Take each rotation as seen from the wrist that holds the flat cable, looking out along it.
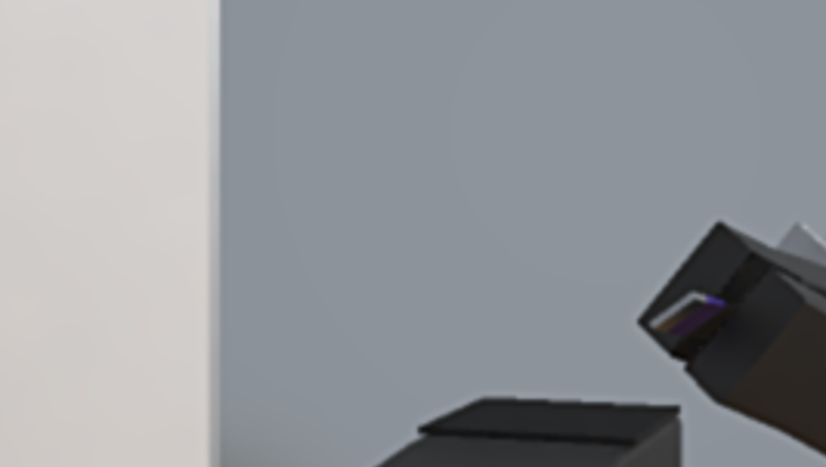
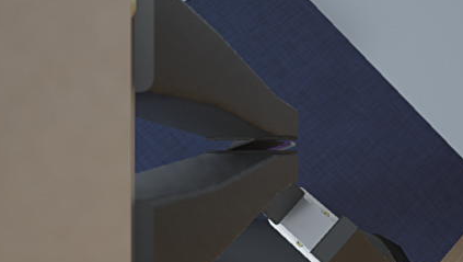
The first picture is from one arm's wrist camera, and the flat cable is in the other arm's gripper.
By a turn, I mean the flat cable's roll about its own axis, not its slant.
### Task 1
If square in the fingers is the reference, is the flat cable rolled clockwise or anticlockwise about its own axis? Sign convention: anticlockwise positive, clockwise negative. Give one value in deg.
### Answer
18
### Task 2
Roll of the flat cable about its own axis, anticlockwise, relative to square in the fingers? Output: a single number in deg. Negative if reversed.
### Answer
18
